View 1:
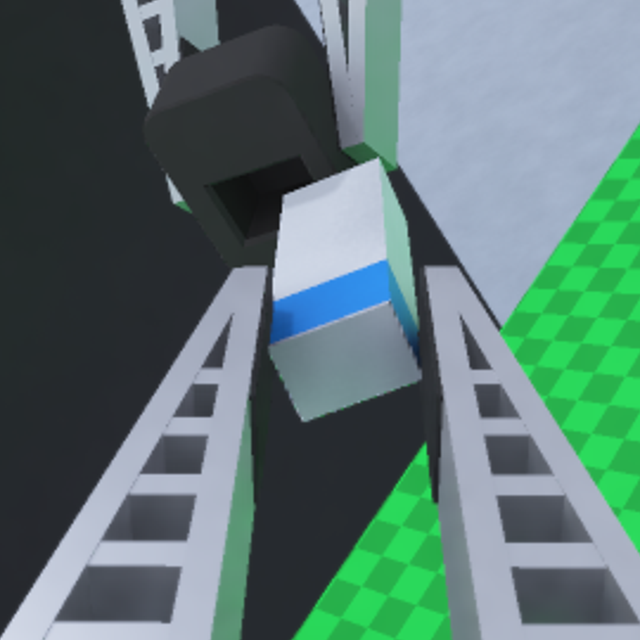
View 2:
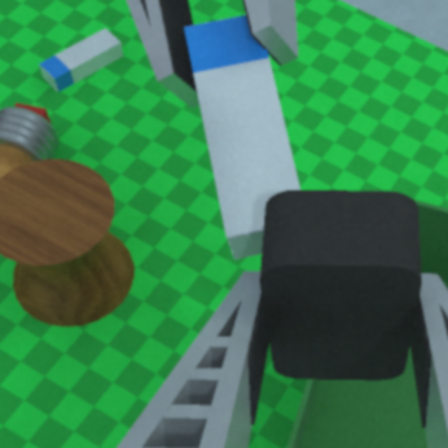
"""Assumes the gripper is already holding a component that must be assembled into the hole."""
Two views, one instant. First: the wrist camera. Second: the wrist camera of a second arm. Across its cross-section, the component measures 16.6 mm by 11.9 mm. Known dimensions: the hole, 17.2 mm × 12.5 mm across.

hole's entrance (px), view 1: (271, 202)
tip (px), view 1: (345, 207)
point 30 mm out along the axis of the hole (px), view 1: (234, 322)
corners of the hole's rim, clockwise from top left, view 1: (209, 188), (298, 159), (332, 216), (244, 242)
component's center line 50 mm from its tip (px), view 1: (345, 357)
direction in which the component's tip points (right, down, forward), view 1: [0.01, -0.46, 0.89]
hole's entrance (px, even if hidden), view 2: (337, 259)
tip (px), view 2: (270, 241)
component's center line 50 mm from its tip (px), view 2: (226, 42)
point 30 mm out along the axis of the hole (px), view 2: (339, 145)
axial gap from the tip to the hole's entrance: 0.5 cm
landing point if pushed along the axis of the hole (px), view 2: (268, 263)
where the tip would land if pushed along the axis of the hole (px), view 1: (350, 187)
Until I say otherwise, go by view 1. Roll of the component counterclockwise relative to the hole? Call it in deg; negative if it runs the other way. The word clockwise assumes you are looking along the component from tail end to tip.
-2
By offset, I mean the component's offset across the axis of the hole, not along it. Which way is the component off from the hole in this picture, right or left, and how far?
Right, 12 mm
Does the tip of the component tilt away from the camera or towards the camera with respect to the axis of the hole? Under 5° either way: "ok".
away
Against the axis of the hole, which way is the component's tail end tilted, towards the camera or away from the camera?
towards
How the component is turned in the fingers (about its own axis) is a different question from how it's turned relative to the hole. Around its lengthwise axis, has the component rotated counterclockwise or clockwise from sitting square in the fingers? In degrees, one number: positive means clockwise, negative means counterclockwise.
-23
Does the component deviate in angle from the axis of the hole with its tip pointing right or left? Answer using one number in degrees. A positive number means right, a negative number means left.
-4
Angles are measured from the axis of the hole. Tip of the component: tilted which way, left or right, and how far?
4° to the left
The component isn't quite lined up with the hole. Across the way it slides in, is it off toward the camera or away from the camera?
toward
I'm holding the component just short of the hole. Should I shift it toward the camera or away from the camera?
I should shift it away from the camera.
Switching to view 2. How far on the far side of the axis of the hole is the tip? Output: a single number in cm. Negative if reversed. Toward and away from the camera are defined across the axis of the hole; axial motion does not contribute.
0.3
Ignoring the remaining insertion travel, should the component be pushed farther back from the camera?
No.
